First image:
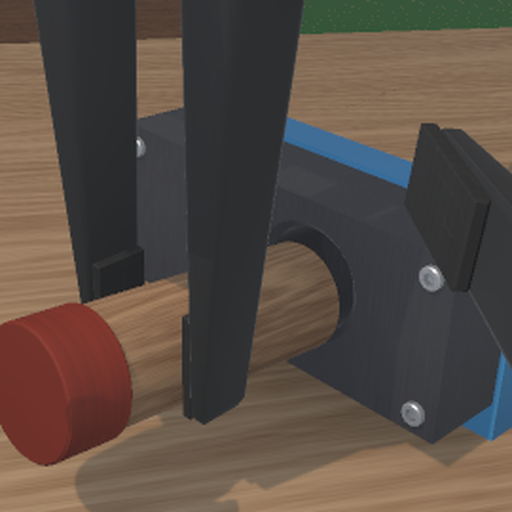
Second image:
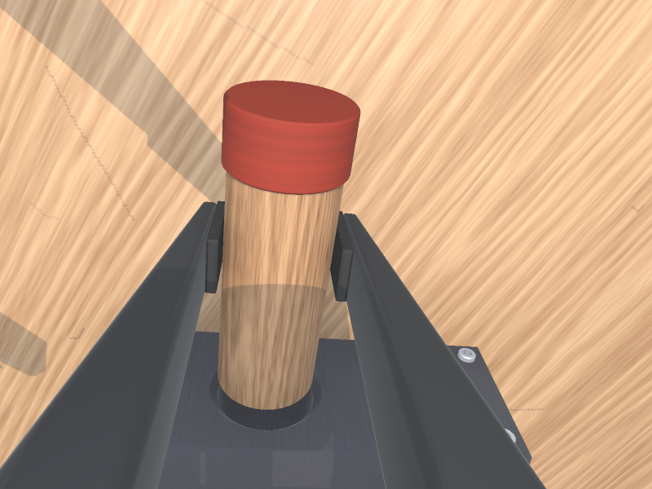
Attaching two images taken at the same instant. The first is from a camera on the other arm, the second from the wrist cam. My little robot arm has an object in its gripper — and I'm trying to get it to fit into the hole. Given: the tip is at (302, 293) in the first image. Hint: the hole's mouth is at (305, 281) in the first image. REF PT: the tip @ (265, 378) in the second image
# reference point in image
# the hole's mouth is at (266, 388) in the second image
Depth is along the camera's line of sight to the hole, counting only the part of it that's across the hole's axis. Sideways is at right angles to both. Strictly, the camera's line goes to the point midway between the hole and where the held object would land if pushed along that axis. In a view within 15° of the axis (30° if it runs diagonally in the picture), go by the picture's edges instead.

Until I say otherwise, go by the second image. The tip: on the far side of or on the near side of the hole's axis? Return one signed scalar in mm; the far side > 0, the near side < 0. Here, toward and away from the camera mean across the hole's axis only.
2.5
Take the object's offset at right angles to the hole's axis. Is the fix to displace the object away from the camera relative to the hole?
No
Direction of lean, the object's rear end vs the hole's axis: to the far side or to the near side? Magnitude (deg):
near side, 3.9°
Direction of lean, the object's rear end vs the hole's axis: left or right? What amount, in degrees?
right, 0.3°
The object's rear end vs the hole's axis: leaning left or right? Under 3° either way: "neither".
neither
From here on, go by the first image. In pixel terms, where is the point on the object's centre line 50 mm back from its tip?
(140, 352)
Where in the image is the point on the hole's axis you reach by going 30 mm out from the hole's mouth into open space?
(214, 322)
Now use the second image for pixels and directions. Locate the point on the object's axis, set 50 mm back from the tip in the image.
(281, 220)
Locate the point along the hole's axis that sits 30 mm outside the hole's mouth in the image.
(275, 295)
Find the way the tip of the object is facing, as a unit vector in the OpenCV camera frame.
[-0.13, 0.85, 0.51]
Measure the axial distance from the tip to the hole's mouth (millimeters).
1.3 mm
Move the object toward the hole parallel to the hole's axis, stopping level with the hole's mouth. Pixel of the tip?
(264, 382)
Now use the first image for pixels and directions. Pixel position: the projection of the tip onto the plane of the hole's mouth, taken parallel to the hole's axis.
(306, 291)
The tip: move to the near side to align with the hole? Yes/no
yes
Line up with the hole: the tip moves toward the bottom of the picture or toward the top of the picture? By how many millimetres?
up, 2.2 mm
